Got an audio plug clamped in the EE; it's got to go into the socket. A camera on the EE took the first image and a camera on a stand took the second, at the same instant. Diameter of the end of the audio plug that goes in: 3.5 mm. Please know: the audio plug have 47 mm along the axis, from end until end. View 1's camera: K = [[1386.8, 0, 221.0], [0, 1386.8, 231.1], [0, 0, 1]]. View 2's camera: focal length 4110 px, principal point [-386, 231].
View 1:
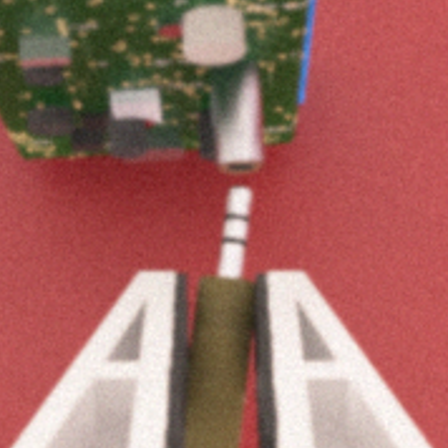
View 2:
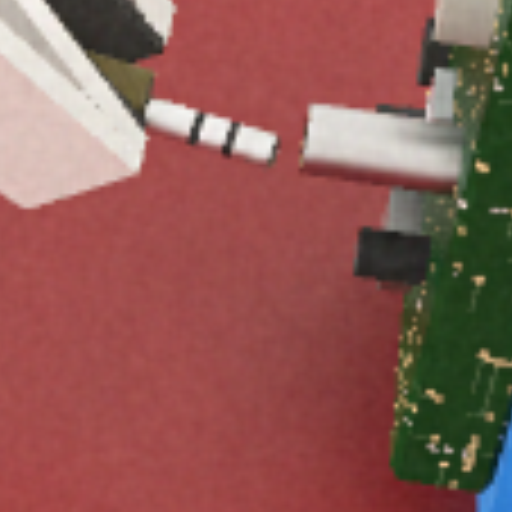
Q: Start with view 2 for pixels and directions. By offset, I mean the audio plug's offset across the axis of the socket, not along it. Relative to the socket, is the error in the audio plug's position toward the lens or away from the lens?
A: Away from the lens

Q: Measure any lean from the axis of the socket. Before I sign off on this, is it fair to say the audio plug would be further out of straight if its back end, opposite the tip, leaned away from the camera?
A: Yes

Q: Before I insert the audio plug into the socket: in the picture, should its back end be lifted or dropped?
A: Dropped

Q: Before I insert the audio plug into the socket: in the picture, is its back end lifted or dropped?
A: Lifted

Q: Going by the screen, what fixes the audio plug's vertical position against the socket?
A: Bring it higher
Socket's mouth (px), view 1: [240, 167]
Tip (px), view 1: [241, 188]
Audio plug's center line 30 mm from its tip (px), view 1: [214, 394]
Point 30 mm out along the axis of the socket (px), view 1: [254, 376]
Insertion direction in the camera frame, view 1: [-0.06, -0.97, 0.24]
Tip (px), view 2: [276, 153]
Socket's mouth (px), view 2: [304, 138]
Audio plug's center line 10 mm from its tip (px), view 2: [180, 124]
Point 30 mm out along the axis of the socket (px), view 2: [2, 93]
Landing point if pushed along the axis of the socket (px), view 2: [300, 157]
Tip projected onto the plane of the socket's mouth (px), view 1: [240, 173]

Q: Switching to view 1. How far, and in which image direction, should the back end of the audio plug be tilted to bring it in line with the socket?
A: 11° to the right

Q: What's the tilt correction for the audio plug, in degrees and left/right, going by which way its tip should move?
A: 11° left
